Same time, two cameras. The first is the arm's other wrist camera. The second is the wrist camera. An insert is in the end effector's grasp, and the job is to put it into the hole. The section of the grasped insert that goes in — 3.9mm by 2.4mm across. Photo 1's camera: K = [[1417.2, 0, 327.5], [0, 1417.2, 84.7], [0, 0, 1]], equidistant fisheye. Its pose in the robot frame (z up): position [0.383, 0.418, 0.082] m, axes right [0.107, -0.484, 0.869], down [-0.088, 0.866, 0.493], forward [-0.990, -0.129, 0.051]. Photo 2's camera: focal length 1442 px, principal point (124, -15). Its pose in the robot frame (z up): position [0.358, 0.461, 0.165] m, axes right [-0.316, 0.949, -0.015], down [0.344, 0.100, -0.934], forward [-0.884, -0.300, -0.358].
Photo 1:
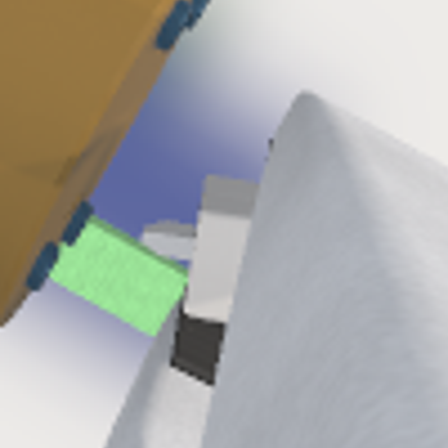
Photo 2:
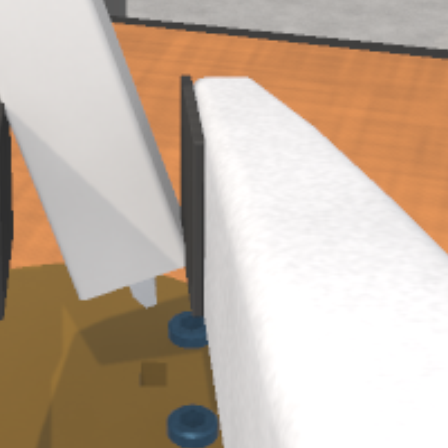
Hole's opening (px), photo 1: (74, 205)
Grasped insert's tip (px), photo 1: (142, 234)
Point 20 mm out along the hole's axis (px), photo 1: (244, 300)
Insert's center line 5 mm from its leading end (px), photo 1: (190, 242)
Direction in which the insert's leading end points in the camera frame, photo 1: [-0.98, -0.17, -0.08]
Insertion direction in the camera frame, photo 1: [-0.87, -0.49, -0.05]
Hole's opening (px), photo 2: (153, 374)
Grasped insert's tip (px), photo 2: (150, 302)
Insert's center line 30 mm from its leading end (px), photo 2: (51, 43)
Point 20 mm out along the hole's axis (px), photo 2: (152, 206)
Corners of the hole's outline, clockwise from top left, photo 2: (140, 362), (166, 362), (166, 386), (140, 386)
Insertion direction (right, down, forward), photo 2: [0.01, 0.93, 0.36]
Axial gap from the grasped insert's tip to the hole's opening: 8 mm
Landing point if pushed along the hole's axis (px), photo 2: (151, 362)
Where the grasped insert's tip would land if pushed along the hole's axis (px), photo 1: (79, 198)
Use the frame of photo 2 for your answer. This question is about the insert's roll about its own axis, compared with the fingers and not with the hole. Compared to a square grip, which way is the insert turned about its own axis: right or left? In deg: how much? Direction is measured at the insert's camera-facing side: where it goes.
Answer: 0 degrees
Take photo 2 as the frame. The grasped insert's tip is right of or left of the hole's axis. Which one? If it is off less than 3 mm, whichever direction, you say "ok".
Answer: ok
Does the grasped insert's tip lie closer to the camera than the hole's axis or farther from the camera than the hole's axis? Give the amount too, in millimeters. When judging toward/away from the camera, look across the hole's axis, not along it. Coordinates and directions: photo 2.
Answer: Farther, 2 mm
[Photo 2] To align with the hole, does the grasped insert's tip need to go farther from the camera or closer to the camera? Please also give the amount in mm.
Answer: Closer, 2 mm
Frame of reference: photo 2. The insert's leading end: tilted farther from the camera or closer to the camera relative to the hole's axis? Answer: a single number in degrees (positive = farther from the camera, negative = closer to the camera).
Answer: -6
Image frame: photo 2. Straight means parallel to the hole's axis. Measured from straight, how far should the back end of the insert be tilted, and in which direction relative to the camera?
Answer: 6°, toward the camera
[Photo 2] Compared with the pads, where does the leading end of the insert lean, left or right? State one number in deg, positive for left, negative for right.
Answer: -19
